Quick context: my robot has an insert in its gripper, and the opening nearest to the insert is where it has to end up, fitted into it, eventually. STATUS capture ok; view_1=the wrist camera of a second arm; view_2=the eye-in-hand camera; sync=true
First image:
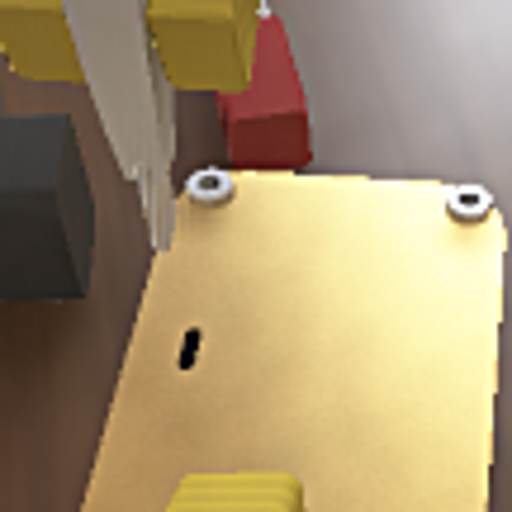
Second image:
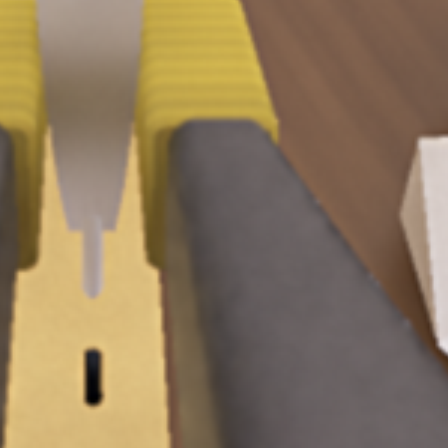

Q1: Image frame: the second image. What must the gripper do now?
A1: It's lined up and straight, so push it straight in.
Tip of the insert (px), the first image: (166, 237)
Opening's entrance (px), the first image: (189, 348)
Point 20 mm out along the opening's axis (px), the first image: (165, 234)
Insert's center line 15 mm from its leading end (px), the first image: (145, 136)
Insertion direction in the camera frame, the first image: [-0.04, 0.59, 0.81]
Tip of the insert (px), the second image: (92, 274)
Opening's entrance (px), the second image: (93, 376)
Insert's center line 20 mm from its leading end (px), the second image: (91, 143)
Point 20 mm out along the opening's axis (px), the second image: (92, 272)
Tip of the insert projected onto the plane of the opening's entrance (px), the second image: (93, 376)
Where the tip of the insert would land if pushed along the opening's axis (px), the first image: (189, 348)
